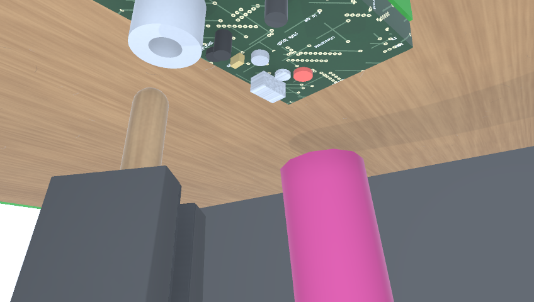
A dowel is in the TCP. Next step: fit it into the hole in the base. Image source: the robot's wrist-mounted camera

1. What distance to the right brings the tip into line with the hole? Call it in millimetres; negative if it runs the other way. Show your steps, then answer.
Tip at (152, 91), hole at (165, 47)
Gap along the axis ≈ 13.9 mm
Pushed straight in, it lands at (160, 42)
Its miss has a component of 5.9 px to the left
Scale that way ≈ 4.18 px/mm
Offset = 5.9 / 4.18 = 1.4 mm
Answer: +1.4
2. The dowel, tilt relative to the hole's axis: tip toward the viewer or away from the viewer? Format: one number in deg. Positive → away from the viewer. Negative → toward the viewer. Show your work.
Tip at (152, 91)
10 mm back along its center line: (147, 127)
If it were straight, that would be at (147, 130)
The difference has a component of 2.5 px toward the viewer
At about 1.87 px/mm, that's 2.5 / 1.87 = 1.3 mm
Its tail end leans asin(1.3 / 10) = 7° that way, so its tip points away from the viewer
Answer: +7
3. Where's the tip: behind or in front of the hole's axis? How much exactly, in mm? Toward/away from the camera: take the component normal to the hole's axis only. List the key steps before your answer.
Tip at (152, 91), hole at (165, 47)
Gap along the axis ≈ 13.9 mm
Pushed straight in, it lands at (160, 42)
Its miss has a component of 3.8 px toward the viewer
Scale that way ≈ 2.39 px/mm
Offset = 3.8 / 2.39 = 1.6 mm
Answer: 1.6 mm in front
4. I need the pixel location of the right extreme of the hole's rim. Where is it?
(182, 51)
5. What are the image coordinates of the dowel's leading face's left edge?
(144, 90)
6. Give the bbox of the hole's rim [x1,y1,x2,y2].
[148, 37, 182, 57]
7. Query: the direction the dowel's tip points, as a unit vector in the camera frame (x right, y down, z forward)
[-0.02, -0.86, 0.51]
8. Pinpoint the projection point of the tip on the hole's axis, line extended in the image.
(158, 95)
